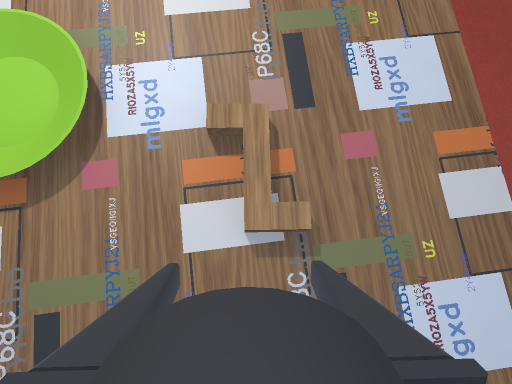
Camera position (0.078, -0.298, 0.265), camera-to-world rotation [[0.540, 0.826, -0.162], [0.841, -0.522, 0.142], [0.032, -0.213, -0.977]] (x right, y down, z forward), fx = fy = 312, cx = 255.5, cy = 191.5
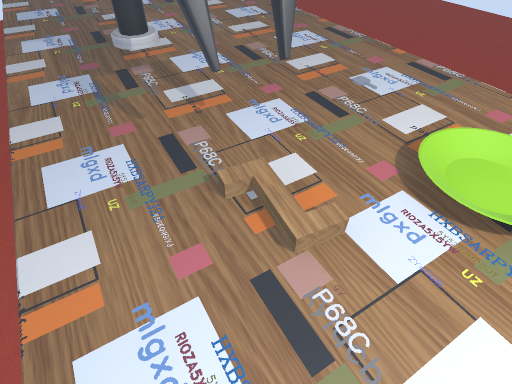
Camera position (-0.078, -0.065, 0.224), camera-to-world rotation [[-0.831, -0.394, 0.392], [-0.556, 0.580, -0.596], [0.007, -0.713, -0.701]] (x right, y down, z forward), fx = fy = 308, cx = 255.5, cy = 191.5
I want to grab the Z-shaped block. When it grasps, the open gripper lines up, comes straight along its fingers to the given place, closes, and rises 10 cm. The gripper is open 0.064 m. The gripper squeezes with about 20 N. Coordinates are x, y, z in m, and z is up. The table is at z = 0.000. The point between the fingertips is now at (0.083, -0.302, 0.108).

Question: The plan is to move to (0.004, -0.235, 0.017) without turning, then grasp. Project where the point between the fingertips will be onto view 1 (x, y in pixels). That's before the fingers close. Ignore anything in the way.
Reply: (262, 143)

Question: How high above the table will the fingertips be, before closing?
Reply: 0.017 m

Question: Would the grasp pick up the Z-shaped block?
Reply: Yes.
